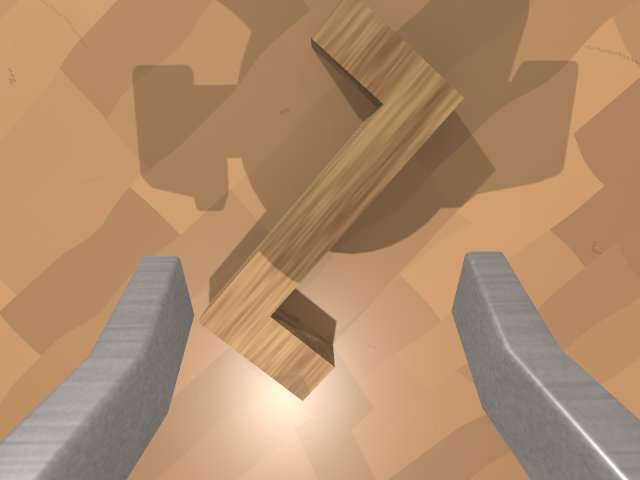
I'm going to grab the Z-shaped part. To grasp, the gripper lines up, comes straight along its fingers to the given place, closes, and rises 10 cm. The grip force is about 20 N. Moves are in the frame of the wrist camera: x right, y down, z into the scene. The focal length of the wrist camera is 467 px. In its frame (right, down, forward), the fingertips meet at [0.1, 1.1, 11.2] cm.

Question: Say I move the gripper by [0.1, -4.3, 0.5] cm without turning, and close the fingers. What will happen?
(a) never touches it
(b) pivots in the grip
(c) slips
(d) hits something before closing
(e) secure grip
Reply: a

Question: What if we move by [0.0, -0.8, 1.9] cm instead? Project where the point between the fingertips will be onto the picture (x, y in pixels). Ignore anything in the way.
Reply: [322, 252]

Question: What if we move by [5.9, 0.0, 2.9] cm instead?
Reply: [516, 277]

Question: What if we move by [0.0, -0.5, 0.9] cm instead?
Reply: [322, 262]

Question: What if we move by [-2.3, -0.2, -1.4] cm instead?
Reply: [212, 285]
